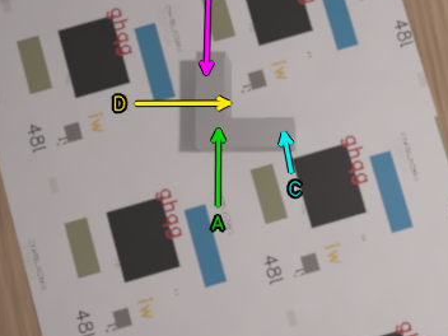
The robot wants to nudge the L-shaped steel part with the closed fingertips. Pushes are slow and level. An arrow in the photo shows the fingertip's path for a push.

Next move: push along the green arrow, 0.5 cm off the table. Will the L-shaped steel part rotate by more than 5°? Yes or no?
Yes
